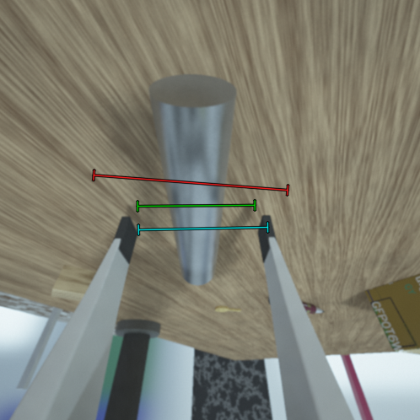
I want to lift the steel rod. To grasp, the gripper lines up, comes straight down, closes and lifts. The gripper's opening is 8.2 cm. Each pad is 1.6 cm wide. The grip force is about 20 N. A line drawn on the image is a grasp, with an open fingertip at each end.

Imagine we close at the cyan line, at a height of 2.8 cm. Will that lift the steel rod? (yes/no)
no
